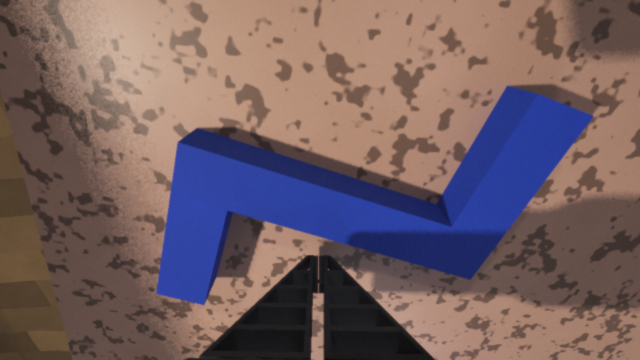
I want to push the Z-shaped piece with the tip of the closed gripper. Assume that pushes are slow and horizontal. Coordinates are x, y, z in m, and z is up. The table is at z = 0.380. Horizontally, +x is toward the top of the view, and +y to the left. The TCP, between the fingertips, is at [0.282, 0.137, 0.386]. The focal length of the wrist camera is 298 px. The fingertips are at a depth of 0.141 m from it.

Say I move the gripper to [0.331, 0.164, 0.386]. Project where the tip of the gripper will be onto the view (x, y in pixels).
[251, 163]

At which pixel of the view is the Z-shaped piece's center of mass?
[339, 207]

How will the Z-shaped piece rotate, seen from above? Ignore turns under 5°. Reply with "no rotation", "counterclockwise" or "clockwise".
clockwise

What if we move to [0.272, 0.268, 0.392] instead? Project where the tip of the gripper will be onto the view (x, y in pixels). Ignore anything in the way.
[42, 282]
